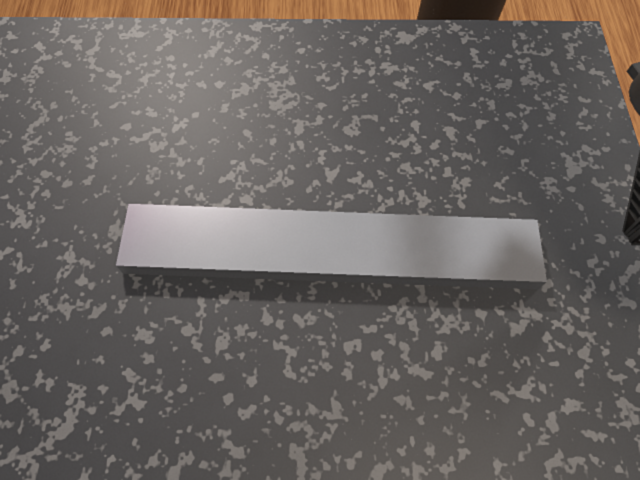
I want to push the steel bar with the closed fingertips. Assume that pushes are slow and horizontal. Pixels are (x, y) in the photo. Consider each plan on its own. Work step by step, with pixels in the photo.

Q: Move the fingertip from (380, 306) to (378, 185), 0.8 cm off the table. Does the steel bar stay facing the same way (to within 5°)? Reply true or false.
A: Center of mass: (332, 246)
Looking along the push, its line passes 2.9 cm right of the center of mass.
Pushing on the right turns it counterclockwise.
Answer: false

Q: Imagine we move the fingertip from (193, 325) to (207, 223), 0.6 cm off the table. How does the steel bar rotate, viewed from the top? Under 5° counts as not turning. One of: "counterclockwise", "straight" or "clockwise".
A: Center of mass: (332, 246)
Looking along the push, its line passes 7.9 cm left of the center of mass.
Pushing on the left turns it clockwise.
Answer: clockwise

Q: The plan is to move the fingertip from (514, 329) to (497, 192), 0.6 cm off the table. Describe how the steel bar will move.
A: Center of mass: (332, 246)
Looking along the push, its line passes 10.8 cm right of the center of mass.
Pushing on the right turns it counterclockwise.
Answer: It slides, and turns counterclockwise by about 25° (seen from above).

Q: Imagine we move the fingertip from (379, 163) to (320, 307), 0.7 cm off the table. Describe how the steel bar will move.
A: Center of mass: (332, 246)
Looking along the push, its line passes 0.8 cm left of the center of mass.
Pushing on the left turns it clockwise.
Answer: It slides, and turns clockwise by about 25° (seen from above).

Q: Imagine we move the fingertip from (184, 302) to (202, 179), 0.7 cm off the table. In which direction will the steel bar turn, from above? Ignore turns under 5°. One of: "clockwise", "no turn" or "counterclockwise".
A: Center of mass: (332, 246)
Looking along the push, its line passes 8.6 cm left of the center of mass.
Pushing on the left turns it clockwise.
Answer: clockwise

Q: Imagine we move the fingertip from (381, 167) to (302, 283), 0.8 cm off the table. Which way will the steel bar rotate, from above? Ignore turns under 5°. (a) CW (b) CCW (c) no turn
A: Center of mass: (332, 246)
Looking along the push, its line passes 0.2 cm right of the center of mass.
That leaves almost no lever to turn it.
Answer: c
